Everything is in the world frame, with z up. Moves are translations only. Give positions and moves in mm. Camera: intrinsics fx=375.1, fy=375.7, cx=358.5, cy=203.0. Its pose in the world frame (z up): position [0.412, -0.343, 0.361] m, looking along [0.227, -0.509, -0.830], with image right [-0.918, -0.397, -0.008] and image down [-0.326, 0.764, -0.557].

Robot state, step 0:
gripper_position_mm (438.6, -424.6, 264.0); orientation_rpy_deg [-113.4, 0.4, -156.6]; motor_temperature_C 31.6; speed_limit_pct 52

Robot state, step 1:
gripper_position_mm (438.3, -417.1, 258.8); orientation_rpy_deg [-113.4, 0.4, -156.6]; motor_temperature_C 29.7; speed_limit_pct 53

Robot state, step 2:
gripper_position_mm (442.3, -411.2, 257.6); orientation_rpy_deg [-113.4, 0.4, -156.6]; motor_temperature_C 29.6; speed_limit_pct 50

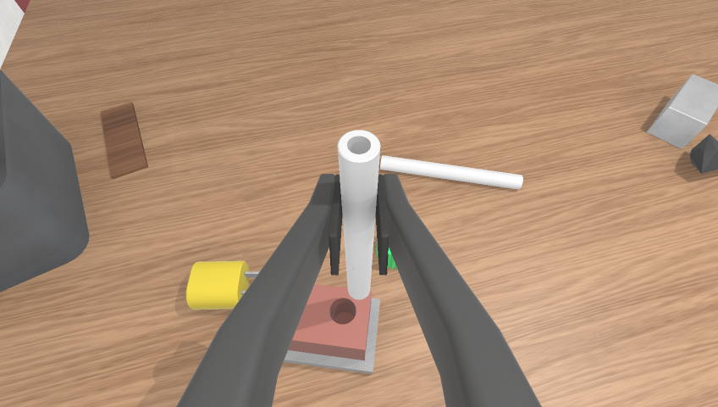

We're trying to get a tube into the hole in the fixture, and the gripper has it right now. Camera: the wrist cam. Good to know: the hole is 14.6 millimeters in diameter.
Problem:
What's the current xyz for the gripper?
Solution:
(442.3, -411.2, 257.6)
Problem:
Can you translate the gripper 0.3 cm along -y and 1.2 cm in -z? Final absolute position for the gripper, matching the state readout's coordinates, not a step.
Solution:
(442.3, -414.2, 245.6)
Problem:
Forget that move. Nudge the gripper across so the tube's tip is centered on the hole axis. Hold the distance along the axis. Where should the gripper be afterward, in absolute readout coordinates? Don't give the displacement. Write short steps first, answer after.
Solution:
Now at (442.3, -411.2, 257.6)
Move by (6.6, 7.4, 0.0)
x: 442.3 + 6.6 = 448.9
y: -411.2 + 7.4 = -403.8
z: 257.6 + 0.0 = 257.6
Final answer: (448.9, -403.8, 257.6)
